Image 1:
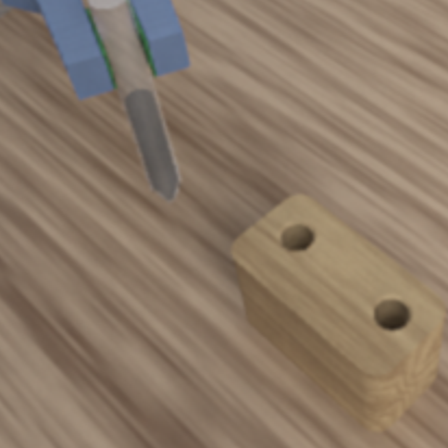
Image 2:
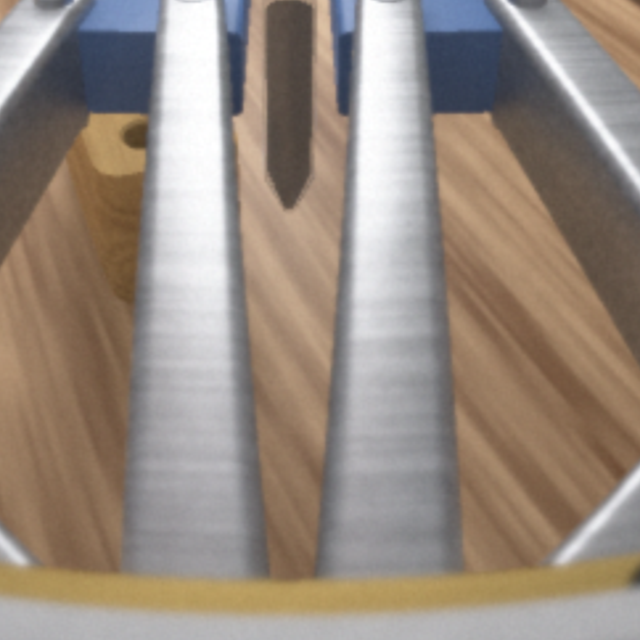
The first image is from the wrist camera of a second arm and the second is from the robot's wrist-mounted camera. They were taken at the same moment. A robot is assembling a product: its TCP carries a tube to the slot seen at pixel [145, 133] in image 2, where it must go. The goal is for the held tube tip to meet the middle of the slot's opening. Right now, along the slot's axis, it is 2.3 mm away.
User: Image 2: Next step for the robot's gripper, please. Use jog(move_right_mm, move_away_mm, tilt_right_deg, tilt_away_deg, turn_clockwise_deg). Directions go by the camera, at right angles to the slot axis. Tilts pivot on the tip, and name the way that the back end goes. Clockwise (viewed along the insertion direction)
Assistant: jog(-25.1, 26.9, 0, 0, 0)

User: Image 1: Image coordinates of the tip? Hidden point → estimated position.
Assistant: [170, 199]

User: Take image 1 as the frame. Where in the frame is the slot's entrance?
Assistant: [296, 236]

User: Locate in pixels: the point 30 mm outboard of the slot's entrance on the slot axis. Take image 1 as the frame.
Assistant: [287, 163]

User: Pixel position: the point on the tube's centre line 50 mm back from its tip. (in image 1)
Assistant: [129, 65]

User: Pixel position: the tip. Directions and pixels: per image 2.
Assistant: [289, 209]

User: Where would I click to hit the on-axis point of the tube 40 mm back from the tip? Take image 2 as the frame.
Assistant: [289, 4]

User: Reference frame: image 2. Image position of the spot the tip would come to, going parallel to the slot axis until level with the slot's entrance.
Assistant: [289, 218]

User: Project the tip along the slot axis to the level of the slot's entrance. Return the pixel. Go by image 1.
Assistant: [172, 205]
